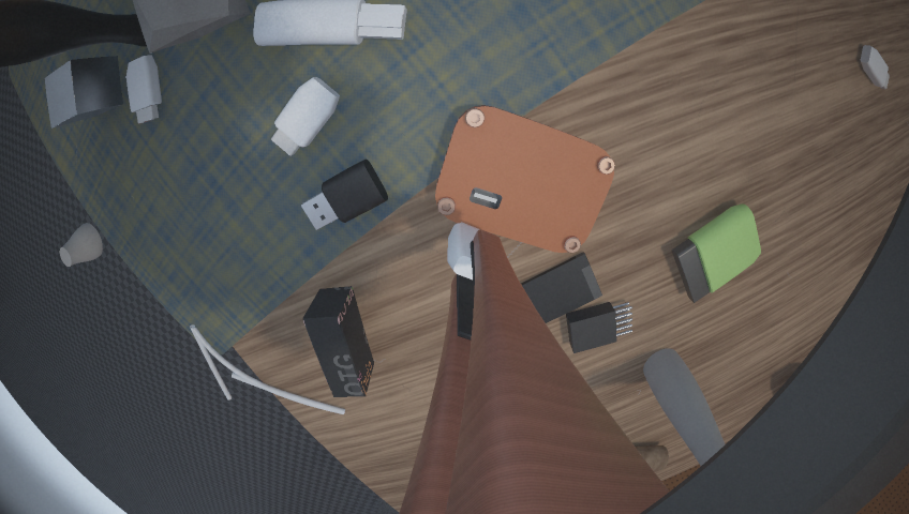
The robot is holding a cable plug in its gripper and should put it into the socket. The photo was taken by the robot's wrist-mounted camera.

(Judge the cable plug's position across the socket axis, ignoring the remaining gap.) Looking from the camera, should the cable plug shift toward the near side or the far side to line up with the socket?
Near side
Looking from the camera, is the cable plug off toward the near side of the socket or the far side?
Far side
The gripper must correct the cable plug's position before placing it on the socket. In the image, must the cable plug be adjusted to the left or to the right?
To the right
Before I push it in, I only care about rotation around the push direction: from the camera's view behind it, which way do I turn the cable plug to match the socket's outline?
Counterclockwise
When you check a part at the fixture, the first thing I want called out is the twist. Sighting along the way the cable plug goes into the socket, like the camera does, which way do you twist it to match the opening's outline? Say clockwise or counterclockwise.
counterclockwise
